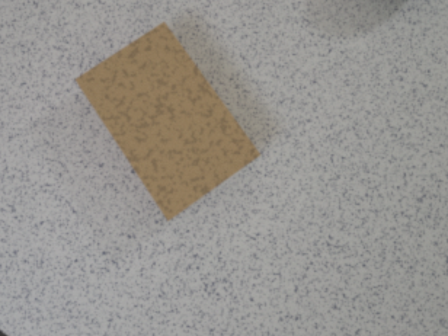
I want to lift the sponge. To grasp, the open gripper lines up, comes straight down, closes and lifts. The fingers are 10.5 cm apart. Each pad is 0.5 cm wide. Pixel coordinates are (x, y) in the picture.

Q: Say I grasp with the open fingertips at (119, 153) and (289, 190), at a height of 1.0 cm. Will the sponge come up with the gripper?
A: No.
